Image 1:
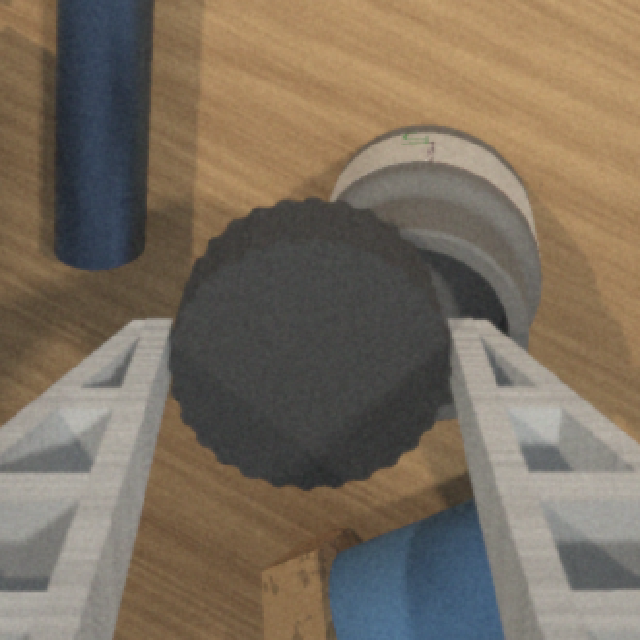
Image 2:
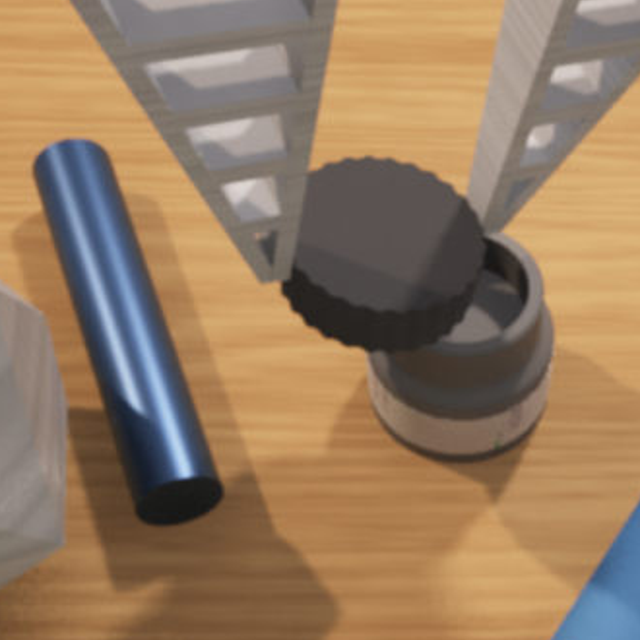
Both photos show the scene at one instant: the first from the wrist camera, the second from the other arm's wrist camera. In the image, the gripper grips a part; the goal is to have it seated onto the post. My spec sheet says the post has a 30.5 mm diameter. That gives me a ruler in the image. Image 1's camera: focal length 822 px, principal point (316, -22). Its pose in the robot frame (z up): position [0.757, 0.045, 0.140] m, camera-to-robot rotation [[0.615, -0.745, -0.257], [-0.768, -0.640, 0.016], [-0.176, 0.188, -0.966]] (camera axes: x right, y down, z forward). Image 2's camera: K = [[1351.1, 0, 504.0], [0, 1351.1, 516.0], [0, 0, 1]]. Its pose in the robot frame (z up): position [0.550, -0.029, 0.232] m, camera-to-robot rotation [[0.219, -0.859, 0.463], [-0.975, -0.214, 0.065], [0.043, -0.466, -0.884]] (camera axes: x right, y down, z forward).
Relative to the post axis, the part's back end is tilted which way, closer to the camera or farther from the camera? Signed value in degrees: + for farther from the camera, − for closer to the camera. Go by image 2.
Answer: 3.5

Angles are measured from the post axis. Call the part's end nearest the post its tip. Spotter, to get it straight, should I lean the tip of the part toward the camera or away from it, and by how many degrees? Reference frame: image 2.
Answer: Away from the camera, 3.5°

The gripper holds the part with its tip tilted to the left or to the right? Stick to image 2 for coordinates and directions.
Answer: The tip is tilted to the left.

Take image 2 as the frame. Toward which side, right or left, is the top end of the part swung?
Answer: right

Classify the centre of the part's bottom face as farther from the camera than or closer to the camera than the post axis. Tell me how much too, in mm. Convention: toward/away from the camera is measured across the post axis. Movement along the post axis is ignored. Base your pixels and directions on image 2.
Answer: Closer, 1.8 mm
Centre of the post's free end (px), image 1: (419, 329)
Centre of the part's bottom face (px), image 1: (310, 315)
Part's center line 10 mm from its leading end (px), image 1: (310, 363)
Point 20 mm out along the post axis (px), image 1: (410, 429)
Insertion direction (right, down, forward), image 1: [0.18, -0.19, 0.97]
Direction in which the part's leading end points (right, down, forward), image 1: [-0.01, -0.20, 0.98]
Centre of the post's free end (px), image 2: (461, 286)
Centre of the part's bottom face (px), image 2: (375, 274)
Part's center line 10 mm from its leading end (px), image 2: (383, 235)
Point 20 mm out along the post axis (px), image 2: (463, 213)
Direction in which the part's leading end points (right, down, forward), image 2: [-0.21, 0.52, 0.83]
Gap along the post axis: 6.0 mm
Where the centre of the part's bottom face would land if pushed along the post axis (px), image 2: (377, 295)
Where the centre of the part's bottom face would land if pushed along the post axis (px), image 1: (317, 290)

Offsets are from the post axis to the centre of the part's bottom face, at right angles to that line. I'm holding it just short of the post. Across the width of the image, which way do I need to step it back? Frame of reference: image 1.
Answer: To the right.

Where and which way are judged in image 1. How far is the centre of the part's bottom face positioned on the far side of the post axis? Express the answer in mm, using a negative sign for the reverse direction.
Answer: -1.9
